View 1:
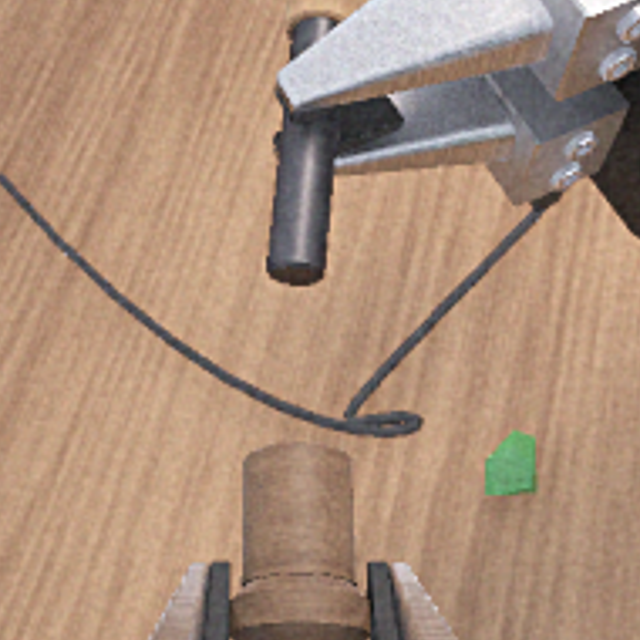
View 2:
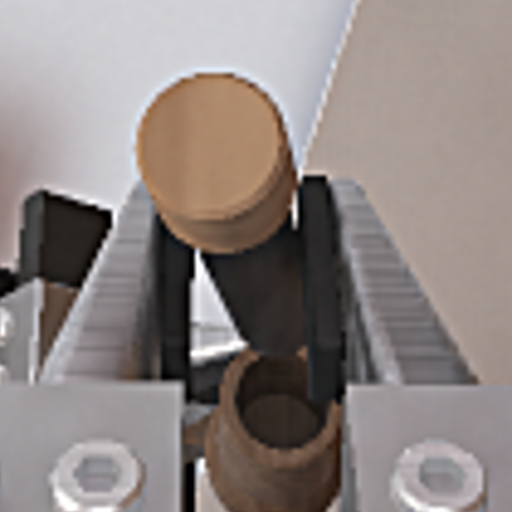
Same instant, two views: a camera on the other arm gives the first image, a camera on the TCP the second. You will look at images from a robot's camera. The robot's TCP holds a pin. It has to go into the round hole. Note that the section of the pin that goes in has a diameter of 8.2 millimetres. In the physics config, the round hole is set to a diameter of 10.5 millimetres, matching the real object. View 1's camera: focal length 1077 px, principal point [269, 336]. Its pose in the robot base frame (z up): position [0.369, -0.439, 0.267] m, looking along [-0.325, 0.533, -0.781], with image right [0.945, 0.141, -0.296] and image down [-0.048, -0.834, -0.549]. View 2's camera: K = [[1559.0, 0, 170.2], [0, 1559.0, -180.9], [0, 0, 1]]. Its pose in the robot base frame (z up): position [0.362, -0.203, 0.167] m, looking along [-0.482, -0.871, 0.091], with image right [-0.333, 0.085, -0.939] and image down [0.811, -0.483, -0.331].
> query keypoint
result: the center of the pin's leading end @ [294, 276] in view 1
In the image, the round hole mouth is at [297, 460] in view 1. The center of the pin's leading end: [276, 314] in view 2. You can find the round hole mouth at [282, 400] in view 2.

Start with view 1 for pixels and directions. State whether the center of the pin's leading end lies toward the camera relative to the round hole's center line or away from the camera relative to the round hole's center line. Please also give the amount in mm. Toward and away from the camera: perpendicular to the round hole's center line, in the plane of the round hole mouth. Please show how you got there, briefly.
View 1: tip at [294, 276], round hole at [297, 460]
View 2: tip at [276, 314], round hole at [282, 400]
Let g be the gap along the axis, d the offset away from view 1's camera, and s the offset to the right in view 1
s ≈ 0.0 mm
In view 1 it looks 24.9 mm out along the axis: 0.94 g - 0.34 d = 24.9
In view 2 it looks -1.6 mm across the axis (right is positive): 0.99 d + 0.12 s = -1.6
Solving: g = 25.9 mm, d = -1.6 mm
Answer: 1.6 mm toward

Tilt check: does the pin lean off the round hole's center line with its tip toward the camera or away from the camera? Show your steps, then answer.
Tip at [294, 276]
30 mm back along its center line: [314, 86]
If it were straight, that would be at [292, 101]
The difference has a component of 17.2 px toward the camera
At about 4.39 px/mm, that's 17.2 / 4.39 = 3.9 mm
Its tail end leans asin(3.9 / 30) = 7° that way, so its tip points away from the camera
Answer: Away

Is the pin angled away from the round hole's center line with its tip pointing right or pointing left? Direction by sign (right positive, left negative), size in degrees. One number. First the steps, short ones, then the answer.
Tip at [294, 276]
30 mm back along its center line: [314, 86]
If it were straight, that would be at [292, 101]
The difference has a component of 21.3 px right
At about 6.79 px/mm, that's 21.3 / 6.79 = 3.1 mm
Its tail end leans asin(3.1 / 30) = 6° that way, so its tip points left
Answer: -6
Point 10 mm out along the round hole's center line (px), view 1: [296, 388]
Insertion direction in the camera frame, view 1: [0.00, 0.90, -0.44]
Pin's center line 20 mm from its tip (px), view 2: [253, 255]
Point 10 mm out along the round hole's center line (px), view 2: [286, 370]
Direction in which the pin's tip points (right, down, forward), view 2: [0.15, 0.52, 0.84]
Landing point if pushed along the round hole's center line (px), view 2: [267, 399]
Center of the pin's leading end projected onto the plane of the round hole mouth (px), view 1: [297, 455]
